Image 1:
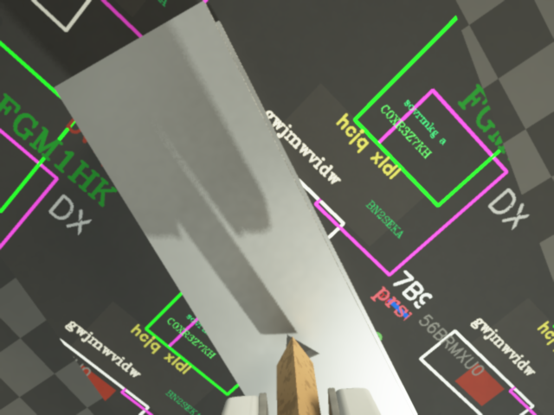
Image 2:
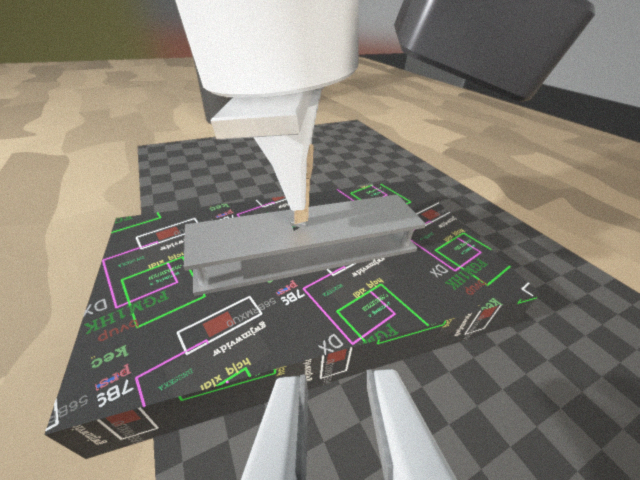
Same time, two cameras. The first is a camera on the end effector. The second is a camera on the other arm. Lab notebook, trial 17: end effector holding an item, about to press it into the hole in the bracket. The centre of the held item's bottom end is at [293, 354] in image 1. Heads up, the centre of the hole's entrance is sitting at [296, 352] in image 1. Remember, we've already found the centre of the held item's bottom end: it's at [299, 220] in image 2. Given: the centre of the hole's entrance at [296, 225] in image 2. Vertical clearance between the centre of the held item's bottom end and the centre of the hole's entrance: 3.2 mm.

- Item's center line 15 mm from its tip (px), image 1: [298, 404]
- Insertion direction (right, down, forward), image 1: [0.02, -0.26, 0.97]
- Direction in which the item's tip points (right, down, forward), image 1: [0.00, -0.25, 0.97]
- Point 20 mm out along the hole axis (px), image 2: [296, 193]
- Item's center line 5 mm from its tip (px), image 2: [299, 213]
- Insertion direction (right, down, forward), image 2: [-0.05, 0.76, 0.65]
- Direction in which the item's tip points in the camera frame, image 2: [-0.06, 0.75, 0.66]
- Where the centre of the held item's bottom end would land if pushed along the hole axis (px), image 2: [299, 225]
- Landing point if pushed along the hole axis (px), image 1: [293, 345]
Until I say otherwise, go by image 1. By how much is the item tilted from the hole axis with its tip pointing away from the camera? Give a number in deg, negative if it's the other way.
1
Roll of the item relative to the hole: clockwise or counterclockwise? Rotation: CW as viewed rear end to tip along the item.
Clockwise
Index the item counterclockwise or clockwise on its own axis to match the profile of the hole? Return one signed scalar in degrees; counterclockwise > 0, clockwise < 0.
22
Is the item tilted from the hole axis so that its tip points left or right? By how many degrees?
Left, 1 deg
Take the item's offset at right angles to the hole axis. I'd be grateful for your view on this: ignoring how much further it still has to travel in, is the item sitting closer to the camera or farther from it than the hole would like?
closer
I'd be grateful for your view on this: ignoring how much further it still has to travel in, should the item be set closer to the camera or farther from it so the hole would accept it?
farther
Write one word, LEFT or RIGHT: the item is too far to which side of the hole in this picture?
LEFT
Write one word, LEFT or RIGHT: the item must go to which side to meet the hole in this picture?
RIGHT
